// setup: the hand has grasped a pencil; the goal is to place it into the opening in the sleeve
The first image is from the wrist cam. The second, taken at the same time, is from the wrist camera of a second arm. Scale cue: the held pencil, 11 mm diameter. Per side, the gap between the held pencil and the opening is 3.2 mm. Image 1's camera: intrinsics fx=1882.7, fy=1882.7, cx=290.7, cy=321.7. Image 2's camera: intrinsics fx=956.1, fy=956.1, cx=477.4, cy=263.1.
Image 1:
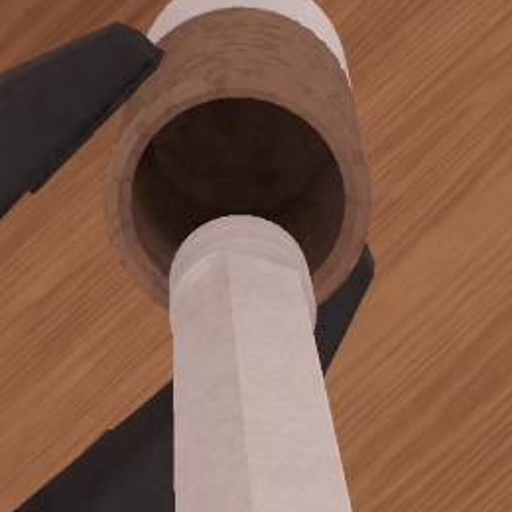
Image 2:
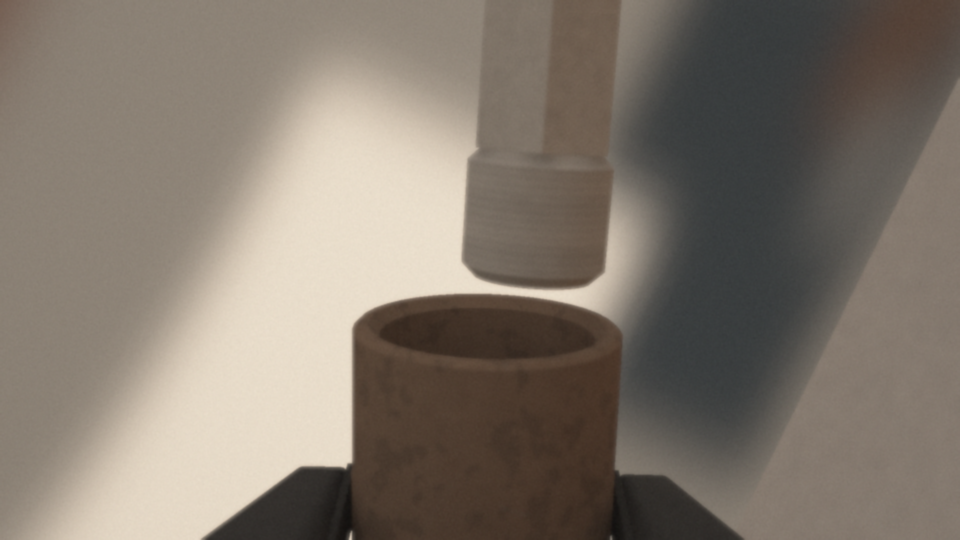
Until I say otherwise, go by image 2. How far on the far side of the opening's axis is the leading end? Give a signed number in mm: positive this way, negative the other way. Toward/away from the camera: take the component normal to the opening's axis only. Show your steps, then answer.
Image 2: leading end at (531, 277), opening at (487, 323)
Image 1: leading end at (238, 278), opening at (237, 205)
Let g be the gap along the axis, d the offset away from image 2's camera, and s the offset to the right in image 2
s ≈ 3.3 mm
In image 2 it looks 3.6 mm out along the axis: 0.96 g + 0.26 d - 0.01 s = 3.6
In image 1 it looks 5.7 mm out along the axis: 0.28 g - 0.71 d + 0.65 s = 5.7
Solving: g = 4.6 mm, d = -3.2 mm
So: -3.2
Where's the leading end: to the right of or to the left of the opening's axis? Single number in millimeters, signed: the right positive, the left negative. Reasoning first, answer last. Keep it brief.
Leading end at (531, 277), opening at (487, 323)
Gap along the axis ≈ 4.6 mm
Pushed straight in, it lands at (529, 336)
Its miss has a component of 42.2 px to the right
Scale that way ≈ 12.65 px/mm
Offset = 42.2 / 12.65 = 3.3 mm
So: 3.3
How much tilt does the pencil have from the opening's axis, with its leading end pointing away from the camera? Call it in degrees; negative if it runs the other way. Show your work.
If it were straight, the pencil would be seen about 78° from end-on
It's seen about 80° from end-on
Its tail end leans 80 - 78 = 2° further from the camera, so its leading end points nearer to the camera
So: -2
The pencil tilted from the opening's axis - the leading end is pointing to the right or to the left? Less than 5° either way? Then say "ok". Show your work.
Leading end at (531, 277)
20 mm back along its center line: (552, 8)
If it were straight, that would be at (542, 7)
The difference has a component of 9.5 px to the right
At about 13.81 px/mm, that's 9.5 / 13.81 = 0.7 mm
Its tail end leans asin(0.7 / 20) = 2° that way, so its leading end points to the left
So: ok
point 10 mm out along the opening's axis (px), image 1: (236, 242)
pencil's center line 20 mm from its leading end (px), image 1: (249, 369)
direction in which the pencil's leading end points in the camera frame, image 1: [-0.06, -0.34, 0.94]
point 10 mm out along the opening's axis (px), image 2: (491, 200)
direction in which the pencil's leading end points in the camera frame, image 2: [-0.06, 0.98, 0.17]
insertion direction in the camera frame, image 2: [-0.03, 0.98, 0.20]
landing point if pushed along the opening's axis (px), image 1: (239, 260)
